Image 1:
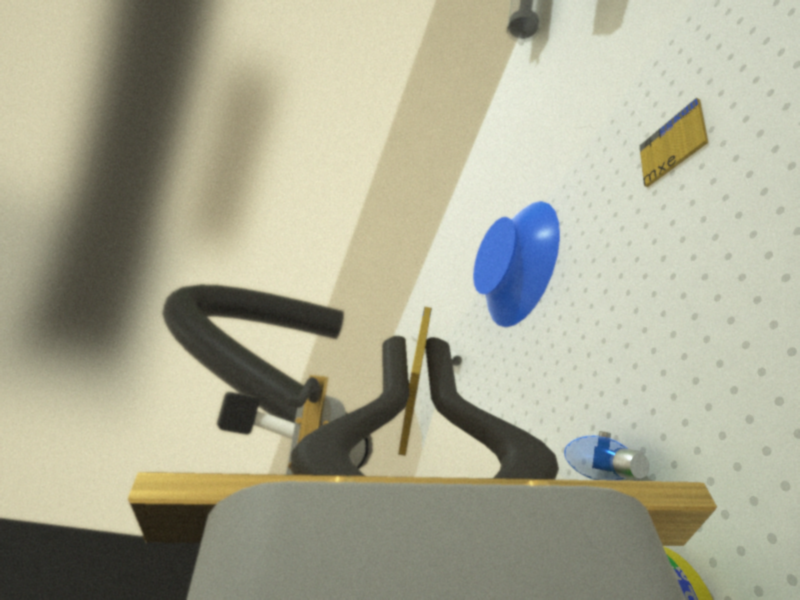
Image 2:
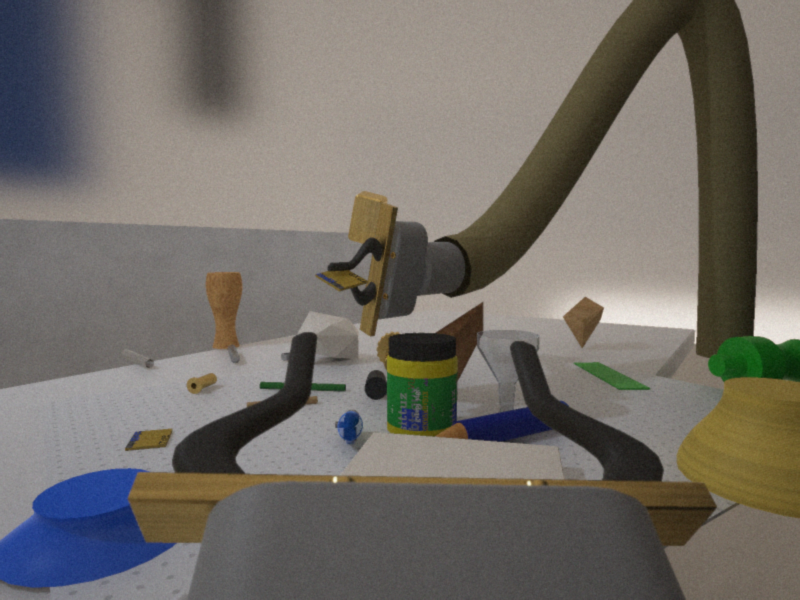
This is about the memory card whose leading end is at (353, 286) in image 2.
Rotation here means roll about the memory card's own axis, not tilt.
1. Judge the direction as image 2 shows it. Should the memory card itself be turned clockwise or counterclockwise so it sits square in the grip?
clockwise
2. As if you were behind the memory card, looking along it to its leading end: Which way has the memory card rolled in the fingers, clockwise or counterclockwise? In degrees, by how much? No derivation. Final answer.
clockwise, 12 degrees
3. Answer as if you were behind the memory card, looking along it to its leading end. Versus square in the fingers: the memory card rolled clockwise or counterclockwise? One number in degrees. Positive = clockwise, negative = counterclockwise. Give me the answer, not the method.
+12
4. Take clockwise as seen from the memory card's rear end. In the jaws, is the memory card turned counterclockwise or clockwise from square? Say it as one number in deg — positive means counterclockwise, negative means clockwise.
-12
